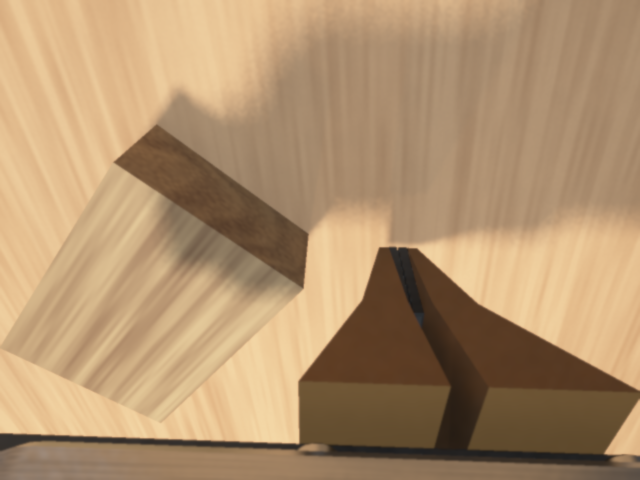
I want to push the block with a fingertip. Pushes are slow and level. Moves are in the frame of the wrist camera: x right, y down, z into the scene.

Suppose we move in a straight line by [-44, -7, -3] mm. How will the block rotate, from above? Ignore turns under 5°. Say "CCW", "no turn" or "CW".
CCW

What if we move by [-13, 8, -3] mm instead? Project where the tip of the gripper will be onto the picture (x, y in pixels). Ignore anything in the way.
[342, 298]
